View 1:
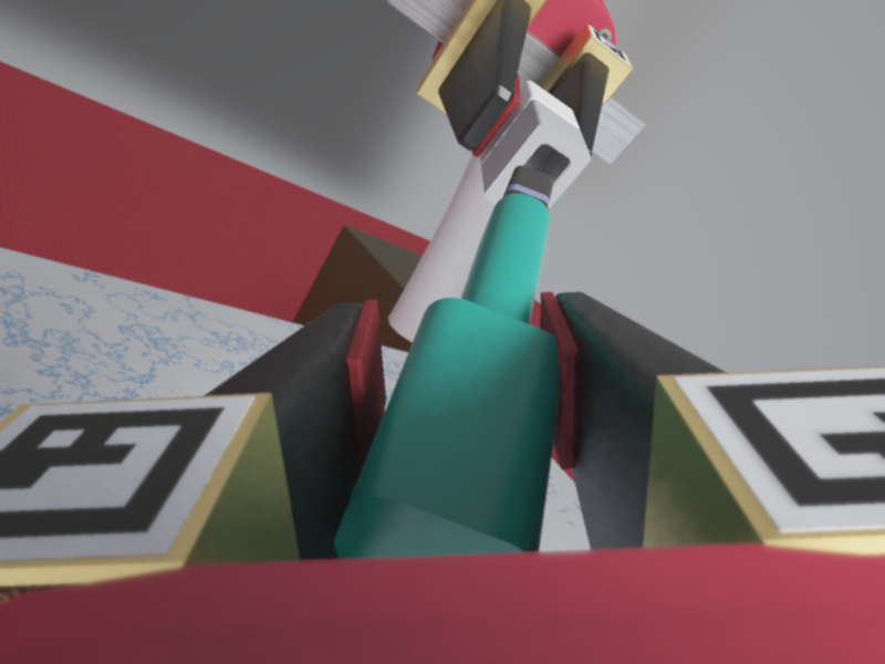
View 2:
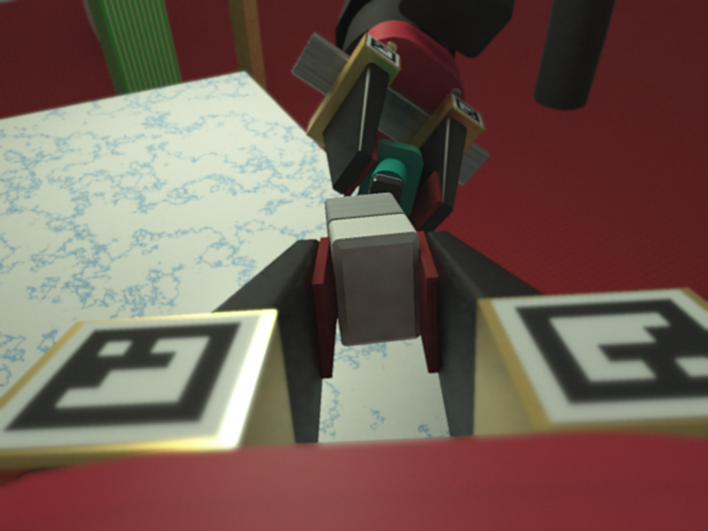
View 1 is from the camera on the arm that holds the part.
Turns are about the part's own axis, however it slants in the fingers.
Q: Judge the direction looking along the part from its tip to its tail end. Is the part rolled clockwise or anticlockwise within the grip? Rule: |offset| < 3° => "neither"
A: Anticlockwise

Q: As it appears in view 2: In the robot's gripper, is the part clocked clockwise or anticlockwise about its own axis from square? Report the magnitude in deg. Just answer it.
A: 20.0° anticlockwise

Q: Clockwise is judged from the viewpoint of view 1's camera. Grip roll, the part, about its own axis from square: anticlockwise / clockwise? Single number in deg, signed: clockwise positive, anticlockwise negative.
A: 20.0
